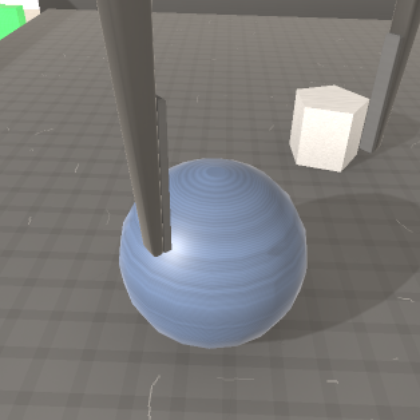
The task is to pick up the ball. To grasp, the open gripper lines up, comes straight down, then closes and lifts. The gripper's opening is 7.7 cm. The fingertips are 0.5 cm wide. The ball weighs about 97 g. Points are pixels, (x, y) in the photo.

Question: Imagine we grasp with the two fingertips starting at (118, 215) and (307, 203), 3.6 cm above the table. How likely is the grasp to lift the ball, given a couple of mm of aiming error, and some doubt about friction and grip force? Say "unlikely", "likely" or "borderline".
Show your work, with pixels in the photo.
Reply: Way in: clear.
The fingers overlap it by 2.5 cm from their tips.
They meet a corner or a slope.
That's too steep for friction to hold.
Answer: unlikely
